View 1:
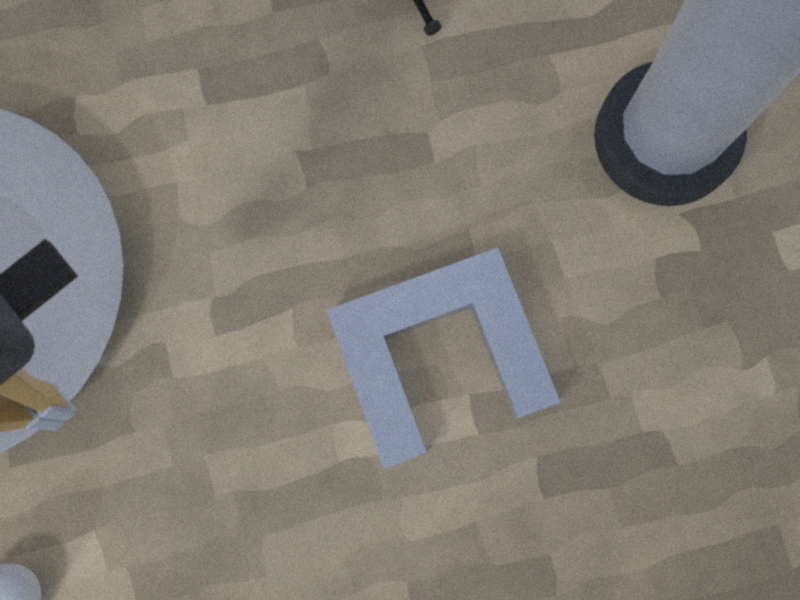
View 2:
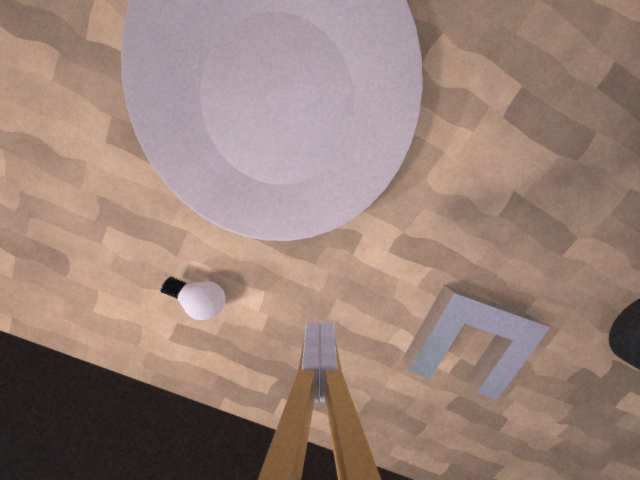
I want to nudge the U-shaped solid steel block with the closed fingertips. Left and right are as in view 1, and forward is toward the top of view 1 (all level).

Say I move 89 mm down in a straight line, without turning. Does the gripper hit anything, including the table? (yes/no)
no
